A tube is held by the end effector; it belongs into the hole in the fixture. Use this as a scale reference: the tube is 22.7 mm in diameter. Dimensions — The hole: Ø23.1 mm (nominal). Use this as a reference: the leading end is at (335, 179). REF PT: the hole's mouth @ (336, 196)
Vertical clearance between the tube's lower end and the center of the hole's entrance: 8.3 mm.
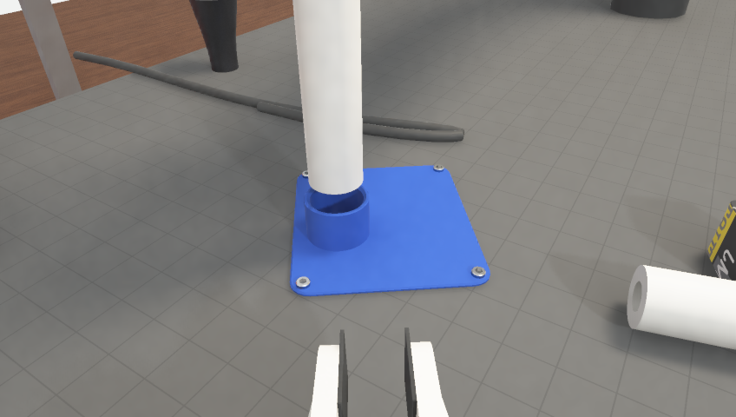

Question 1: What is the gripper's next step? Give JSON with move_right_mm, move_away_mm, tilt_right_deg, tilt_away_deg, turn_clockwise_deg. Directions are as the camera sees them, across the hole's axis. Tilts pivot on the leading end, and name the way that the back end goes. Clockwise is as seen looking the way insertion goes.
{"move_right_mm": -0.1, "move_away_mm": -0.1, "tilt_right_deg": 0, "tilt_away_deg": 0, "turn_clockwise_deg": 0}

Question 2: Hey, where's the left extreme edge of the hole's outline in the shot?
(309, 197)

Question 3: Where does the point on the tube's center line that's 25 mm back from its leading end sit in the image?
(333, 124)

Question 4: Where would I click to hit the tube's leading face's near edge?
(336, 194)

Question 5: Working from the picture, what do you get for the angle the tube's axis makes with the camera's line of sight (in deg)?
59

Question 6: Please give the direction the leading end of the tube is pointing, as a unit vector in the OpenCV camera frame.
[0.01, 0.82, 0.57]

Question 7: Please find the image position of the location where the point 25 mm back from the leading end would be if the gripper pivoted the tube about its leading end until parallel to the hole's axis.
(333, 124)
